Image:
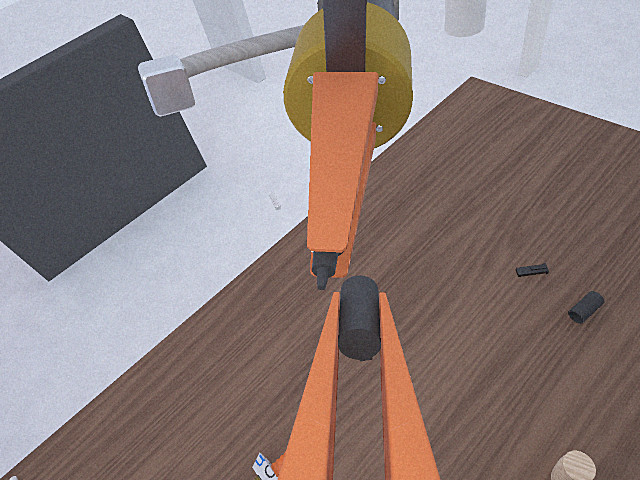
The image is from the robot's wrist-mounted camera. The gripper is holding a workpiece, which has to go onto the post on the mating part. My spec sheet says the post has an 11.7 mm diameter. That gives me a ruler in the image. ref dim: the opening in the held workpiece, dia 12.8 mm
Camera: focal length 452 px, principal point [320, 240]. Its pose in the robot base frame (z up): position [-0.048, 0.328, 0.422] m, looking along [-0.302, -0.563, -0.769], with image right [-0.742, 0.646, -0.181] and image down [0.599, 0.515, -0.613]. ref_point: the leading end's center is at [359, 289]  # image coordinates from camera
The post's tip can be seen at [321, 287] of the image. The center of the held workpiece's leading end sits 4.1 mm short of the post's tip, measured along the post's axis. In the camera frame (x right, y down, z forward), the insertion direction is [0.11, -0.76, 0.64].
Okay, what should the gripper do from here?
Swing the workpiece's tail end 17.1° further from the camera, pivoting on its leading end. Shift the workpiece 16 mm to the left and 7 mm further from the camera. Then guide it straight on.
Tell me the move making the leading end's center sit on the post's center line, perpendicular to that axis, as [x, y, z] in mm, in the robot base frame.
[11.8, -12.3, -4.2]
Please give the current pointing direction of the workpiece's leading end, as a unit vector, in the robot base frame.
[-0.63, -0.70, -0.32]
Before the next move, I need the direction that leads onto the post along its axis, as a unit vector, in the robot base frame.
[-0.73, -0.68, -0.04]
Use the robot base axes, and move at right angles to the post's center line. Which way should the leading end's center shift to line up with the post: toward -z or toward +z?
-z
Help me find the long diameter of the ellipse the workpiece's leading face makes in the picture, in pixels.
37 px
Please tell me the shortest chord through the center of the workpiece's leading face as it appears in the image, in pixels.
29 px
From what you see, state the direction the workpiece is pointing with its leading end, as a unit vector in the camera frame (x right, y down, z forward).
[0.08, -0.54, 0.84]
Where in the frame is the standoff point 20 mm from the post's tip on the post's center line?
[316, 329]
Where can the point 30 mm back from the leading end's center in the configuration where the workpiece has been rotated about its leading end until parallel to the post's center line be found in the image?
[355, 358]
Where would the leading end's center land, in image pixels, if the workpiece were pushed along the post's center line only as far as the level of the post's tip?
[360, 281]
